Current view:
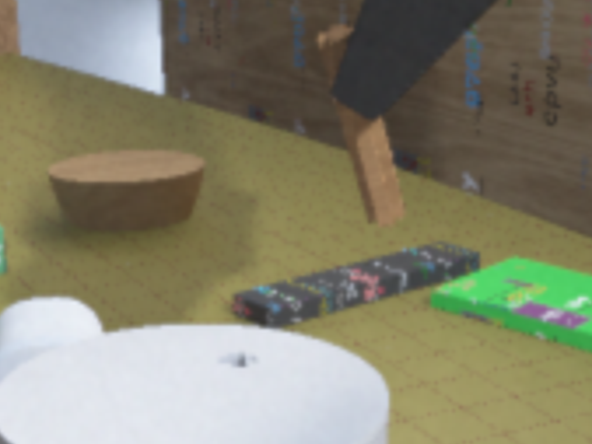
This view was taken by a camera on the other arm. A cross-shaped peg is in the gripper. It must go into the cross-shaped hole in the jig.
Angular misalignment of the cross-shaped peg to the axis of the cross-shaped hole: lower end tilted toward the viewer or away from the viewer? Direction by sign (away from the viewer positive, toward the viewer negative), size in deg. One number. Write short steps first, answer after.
If it were straight, the cross-shaped peg would be seen about 76° from end-on
It's seen about 60° from end-on
Its rear end leans 76 - 60 = 16° toward the viewer, so its lower end points away from the viewer
Answer: 16
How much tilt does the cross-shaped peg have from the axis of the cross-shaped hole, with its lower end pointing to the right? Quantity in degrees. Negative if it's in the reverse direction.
14
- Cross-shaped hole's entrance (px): (237, 359)
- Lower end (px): (386, 217)
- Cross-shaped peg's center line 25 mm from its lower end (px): (364, 131)
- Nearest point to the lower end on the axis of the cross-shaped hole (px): (234, 224)
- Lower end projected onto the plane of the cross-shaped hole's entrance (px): (382, 349)
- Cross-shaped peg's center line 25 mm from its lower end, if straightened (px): (387, 120)
